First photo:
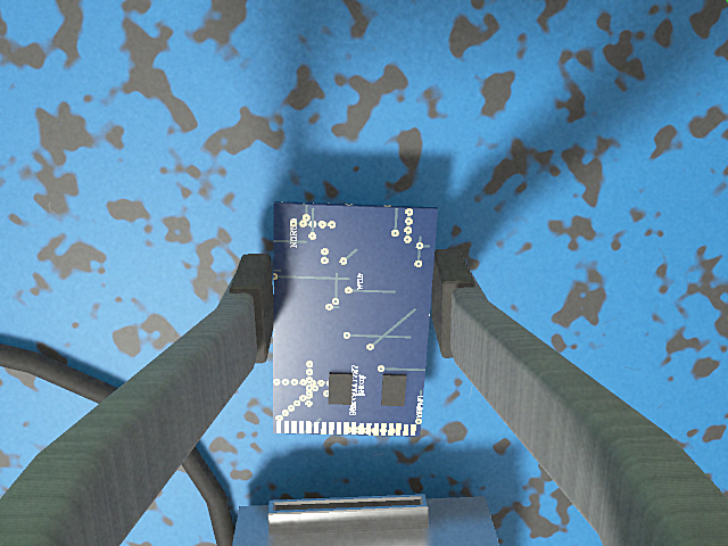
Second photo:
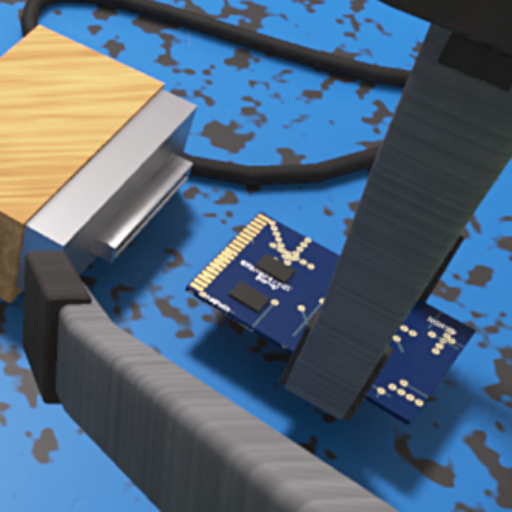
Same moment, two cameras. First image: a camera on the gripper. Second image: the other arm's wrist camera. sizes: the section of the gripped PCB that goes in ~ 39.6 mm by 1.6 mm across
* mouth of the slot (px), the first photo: (348, 503)
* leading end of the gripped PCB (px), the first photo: (346, 433)
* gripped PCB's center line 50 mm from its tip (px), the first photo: (354, 259)
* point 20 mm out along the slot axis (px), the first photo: (346, 441)
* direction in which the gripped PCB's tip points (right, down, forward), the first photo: [-0.05, 0.94, 0.35]
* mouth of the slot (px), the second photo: (153, 212)
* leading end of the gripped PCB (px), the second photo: (223, 249)
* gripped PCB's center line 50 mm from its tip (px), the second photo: (391, 346)
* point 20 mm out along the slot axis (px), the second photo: (216, 244)
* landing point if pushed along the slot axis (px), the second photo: (153, 213)
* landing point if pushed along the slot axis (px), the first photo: (348, 502)
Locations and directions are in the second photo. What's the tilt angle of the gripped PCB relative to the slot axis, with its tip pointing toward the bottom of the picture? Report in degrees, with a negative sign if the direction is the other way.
-2
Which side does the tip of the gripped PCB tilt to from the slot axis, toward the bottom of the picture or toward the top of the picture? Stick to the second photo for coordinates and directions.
up
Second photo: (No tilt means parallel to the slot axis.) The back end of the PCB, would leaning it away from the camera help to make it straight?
Yes
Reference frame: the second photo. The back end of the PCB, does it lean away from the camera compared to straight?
No
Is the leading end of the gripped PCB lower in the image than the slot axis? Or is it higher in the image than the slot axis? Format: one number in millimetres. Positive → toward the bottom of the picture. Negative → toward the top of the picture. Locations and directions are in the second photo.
+0.3
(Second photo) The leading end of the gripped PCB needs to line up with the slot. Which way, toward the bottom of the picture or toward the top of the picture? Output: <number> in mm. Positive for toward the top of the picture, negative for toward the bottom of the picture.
+0.3
